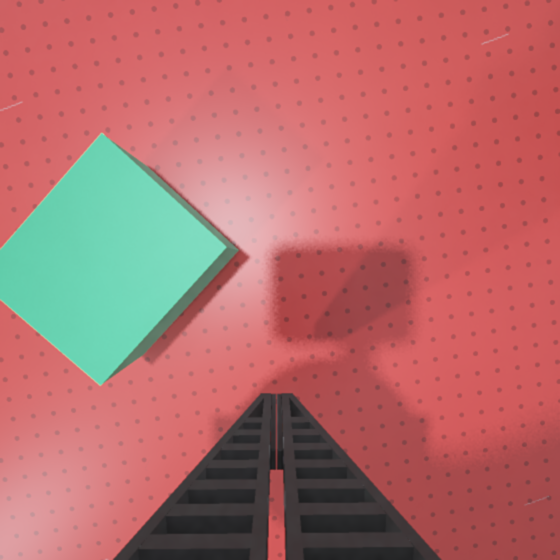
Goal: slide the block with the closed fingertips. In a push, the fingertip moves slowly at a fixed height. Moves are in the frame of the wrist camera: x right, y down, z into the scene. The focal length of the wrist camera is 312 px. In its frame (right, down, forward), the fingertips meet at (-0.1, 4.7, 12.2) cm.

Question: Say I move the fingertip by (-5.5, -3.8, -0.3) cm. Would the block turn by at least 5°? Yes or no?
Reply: Yes

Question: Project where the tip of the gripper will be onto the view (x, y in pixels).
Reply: (132, 305)

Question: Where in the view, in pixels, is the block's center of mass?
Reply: (125, 262)

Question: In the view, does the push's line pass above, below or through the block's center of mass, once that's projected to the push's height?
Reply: Below it
